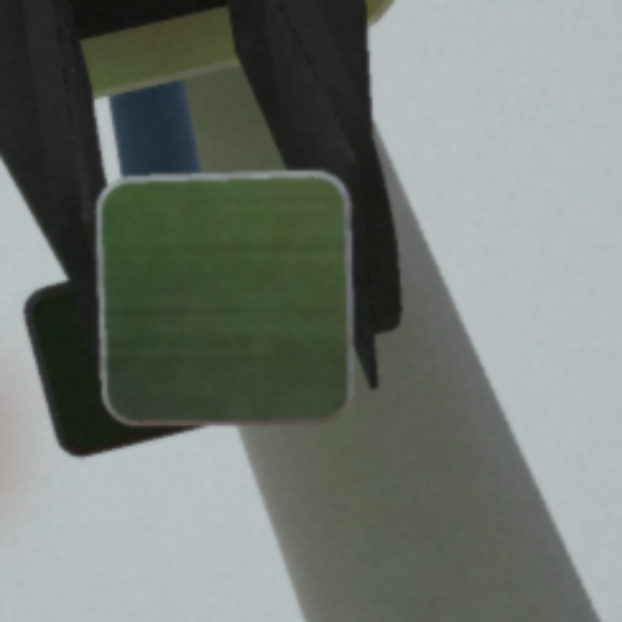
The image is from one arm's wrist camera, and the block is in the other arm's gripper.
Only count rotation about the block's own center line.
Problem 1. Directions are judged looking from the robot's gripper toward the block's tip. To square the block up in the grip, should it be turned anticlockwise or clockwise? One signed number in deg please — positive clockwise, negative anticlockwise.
11

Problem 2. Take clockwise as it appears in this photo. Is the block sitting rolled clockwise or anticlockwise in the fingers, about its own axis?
clockwise

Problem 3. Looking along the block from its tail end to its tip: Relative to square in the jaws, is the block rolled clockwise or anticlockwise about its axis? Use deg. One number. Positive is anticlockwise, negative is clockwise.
11
